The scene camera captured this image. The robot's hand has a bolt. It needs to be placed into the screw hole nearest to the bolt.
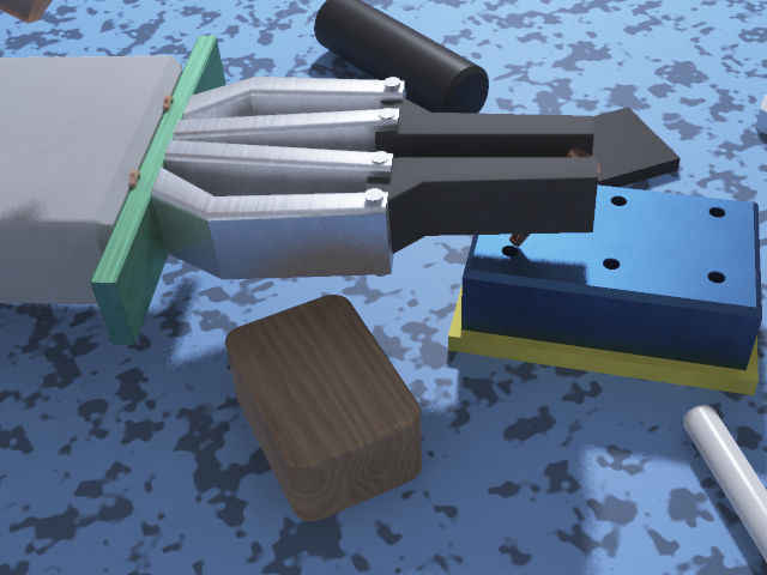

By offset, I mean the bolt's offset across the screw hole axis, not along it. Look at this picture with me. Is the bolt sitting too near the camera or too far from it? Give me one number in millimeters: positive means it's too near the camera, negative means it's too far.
-1.8 mm
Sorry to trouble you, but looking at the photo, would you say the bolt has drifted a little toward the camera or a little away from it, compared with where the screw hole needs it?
away
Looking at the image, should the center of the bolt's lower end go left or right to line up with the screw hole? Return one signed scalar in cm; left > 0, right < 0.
0.10
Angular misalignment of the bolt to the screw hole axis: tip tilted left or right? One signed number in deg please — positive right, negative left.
-31
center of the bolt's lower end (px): (514, 241)
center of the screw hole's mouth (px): (510, 250)
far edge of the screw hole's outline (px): (510, 245)
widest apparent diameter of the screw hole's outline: 15 px
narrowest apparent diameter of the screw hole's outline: 10 px
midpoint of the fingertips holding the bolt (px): (592, 173)
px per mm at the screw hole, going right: 3.7
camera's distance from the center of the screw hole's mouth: 28.1 cm
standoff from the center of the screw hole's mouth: 0.19 cm
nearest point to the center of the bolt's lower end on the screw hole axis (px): (510, 245)
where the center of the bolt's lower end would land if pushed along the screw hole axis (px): (514, 246)
